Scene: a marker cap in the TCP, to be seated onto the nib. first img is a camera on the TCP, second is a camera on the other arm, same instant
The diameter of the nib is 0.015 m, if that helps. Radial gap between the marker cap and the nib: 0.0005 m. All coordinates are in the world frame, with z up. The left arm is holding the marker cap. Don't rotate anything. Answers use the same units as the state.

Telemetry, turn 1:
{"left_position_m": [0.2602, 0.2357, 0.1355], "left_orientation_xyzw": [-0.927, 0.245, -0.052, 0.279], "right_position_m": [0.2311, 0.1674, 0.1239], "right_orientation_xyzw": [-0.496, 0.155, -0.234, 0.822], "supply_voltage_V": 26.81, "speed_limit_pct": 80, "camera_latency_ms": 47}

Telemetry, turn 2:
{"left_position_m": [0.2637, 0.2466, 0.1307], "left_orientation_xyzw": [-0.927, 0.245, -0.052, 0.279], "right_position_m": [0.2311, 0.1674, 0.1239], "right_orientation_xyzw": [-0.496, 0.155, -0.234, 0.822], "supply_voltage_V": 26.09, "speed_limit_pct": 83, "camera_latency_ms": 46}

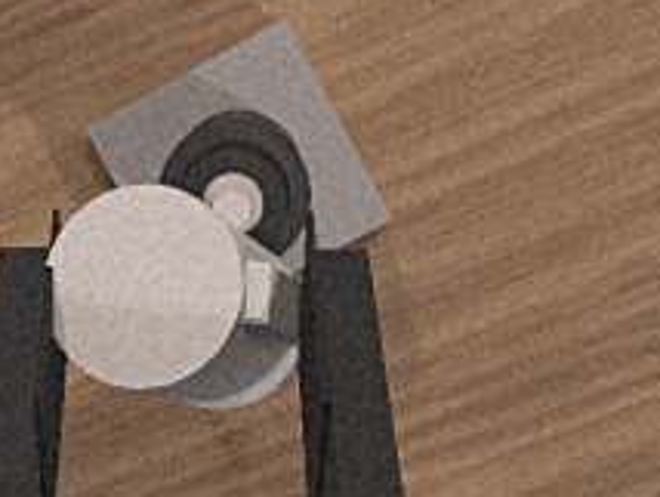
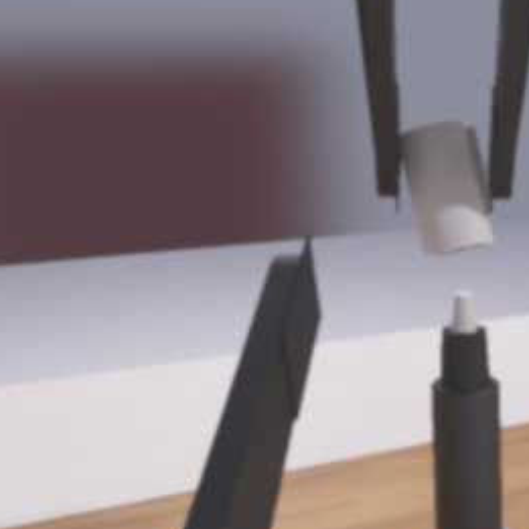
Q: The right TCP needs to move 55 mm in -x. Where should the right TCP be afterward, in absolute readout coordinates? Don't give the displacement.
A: [0.1761, 0.1674, 0.1239]
